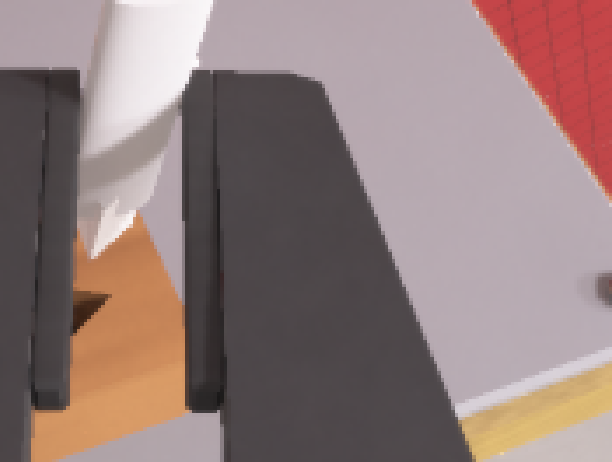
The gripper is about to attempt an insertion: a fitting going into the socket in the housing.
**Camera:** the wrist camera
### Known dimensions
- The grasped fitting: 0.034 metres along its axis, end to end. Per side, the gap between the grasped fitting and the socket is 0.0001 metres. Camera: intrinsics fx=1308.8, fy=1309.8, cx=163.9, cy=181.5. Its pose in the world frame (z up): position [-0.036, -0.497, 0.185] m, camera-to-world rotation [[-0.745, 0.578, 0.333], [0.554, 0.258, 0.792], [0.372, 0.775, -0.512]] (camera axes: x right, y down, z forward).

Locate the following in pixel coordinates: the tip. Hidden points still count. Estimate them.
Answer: (93, 247)
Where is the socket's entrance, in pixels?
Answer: (79, 305)
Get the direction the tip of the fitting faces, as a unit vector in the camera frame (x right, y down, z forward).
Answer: [-0.18, 0.55, 0.81]
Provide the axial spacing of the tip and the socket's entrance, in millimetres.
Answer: 10.6
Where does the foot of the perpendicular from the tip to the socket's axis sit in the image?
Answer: (77, 246)
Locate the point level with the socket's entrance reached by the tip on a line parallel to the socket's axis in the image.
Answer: (93, 305)
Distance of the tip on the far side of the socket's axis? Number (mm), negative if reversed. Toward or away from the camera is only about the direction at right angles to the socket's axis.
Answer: -0.1
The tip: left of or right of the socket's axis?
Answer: right
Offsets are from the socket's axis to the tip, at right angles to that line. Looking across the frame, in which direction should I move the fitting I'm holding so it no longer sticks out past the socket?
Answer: To the left.
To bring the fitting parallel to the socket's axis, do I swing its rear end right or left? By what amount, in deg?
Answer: 8.0° left
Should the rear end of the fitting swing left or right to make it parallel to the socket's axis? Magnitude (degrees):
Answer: 8.0° left
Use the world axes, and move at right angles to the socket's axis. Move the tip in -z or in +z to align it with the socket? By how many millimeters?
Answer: 0.5 mm -z
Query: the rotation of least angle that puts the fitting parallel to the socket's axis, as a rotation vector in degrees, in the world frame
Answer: [3, -2, 7]
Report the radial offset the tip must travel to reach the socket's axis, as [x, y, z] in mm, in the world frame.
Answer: [1.0, -0.8, -0.5]
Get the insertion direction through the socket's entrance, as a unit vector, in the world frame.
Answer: [0.63, 0.78, 0.00]
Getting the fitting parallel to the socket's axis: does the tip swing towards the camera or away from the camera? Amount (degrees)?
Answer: 0.7° towards
